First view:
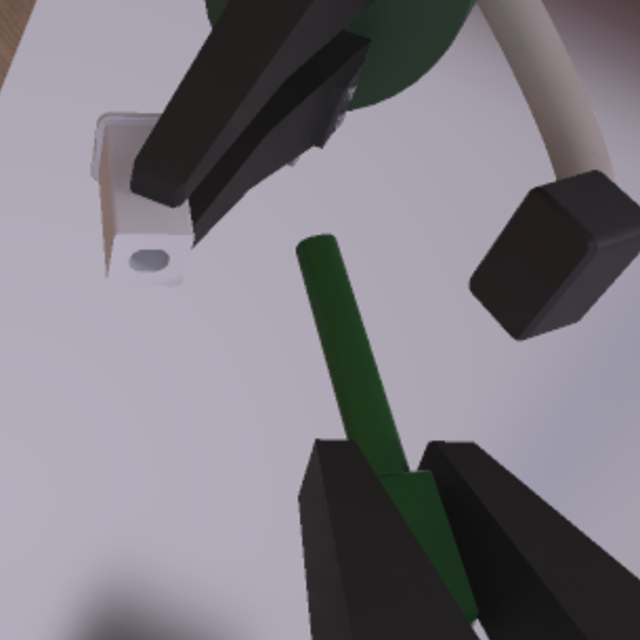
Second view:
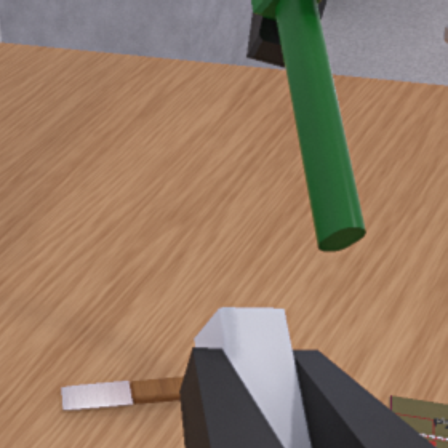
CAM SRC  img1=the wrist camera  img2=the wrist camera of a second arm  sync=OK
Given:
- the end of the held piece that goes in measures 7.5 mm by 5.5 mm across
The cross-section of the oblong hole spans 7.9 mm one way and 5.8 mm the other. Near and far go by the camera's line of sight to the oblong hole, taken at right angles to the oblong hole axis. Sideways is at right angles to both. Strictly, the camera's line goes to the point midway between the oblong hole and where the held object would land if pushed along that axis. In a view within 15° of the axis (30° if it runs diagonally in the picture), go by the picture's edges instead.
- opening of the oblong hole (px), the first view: [149, 260]
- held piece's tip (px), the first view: [316, 246]
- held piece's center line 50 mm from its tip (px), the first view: [378, 457]
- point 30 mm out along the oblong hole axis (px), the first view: [163, 380]
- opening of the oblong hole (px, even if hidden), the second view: [237, 325]
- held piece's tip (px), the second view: [341, 239]
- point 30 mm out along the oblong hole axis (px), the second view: [217, 207]
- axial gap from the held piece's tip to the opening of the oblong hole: 0 mm
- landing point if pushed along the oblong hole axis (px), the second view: [341, 241]
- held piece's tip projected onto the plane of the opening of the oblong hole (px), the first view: [315, 245]

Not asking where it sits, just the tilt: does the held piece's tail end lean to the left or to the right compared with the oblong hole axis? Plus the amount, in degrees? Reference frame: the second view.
right, 2°

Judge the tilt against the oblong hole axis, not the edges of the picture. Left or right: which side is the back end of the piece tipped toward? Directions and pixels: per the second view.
Right

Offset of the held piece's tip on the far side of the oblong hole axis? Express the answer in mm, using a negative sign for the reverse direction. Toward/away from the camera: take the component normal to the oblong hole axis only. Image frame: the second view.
-25

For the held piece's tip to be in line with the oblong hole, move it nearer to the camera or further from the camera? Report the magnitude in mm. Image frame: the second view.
further, 25 mm

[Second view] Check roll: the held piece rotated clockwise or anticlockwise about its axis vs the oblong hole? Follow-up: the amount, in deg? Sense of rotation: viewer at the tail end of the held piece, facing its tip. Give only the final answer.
anticlockwise, 17°

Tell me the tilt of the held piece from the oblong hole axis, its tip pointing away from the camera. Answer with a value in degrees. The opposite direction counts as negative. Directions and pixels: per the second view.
-1

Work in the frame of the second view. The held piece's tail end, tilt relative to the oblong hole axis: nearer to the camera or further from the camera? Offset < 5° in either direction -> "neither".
neither

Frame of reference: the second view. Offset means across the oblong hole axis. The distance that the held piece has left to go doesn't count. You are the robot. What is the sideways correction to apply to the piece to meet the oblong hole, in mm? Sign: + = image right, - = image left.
-20 mm

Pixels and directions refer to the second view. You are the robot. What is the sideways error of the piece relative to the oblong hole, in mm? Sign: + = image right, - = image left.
+20 mm

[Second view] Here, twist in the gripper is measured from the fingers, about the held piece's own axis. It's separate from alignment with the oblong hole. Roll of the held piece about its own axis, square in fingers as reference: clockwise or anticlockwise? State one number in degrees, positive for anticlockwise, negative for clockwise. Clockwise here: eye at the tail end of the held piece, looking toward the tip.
17

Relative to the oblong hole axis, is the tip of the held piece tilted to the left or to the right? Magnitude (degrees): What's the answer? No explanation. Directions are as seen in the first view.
left, 1°

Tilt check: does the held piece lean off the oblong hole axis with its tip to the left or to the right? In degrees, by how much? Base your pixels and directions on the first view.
left, 1°
